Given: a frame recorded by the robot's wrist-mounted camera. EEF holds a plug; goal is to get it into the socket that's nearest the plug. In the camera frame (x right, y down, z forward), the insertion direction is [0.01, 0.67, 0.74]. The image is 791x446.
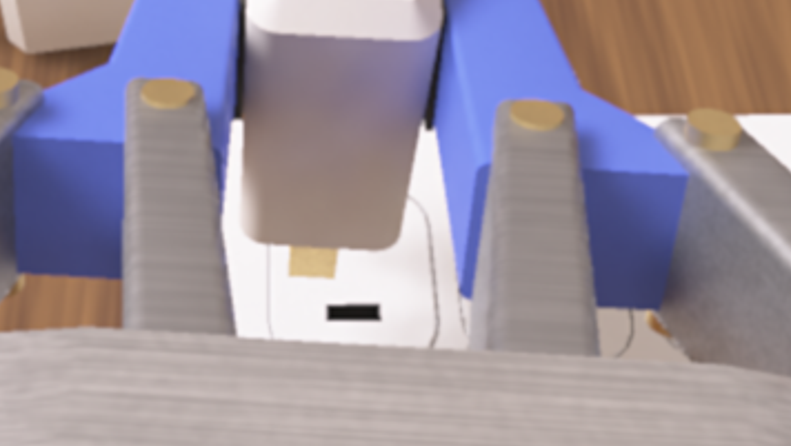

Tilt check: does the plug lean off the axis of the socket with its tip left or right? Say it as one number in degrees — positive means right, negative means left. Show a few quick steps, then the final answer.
Tip at (312, 234)
30 mm back along its center line: (327, 93)
If it were straight, that would be at (315, 95)
The difference has a component of 12.1 px right
At about 8.39 px/mm, that's 12.1 / 8.39 = 1.4 mm
Its tail end leans asin(1.4 / 30) = 3° that way, so its tip points left
=> -3
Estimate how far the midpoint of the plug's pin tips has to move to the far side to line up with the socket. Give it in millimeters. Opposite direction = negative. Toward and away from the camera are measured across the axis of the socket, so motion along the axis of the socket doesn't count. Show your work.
Tip at (312, 234), socket at (351, 272)
Gap along the axis ≈ 10.8 mm
Pushed straight in, it lands at (311, 276)
Its miss has a component of 6.2 px to the near side
Scale that way ≈ 6.18 px/mm
Offset = 6.2 / 6.18 = 1.0 mm
=> +1.0
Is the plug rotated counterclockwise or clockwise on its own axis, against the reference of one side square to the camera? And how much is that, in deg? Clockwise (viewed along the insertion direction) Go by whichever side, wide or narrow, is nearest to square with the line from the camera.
counterclockwise, 4°
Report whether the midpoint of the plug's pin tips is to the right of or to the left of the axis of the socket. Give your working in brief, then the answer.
Tip at (312, 234), socket at (351, 272)
Gap along the axis ≈ 10.8 mm
Pushed straight in, it lands at (311, 276)
Its miss has a component of 39.9 px left
Scale that way ≈ 7.13 px/mm
Offset = 39.9 / 7.13 = 5.6 mm
=> left
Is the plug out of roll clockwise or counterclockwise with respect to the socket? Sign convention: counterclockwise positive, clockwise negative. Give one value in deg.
-3
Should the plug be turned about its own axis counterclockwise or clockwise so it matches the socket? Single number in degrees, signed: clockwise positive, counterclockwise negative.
-3
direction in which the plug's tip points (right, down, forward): [-0.03, 0.68, 0.73]
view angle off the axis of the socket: 32°
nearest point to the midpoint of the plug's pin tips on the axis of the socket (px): (354, 229)
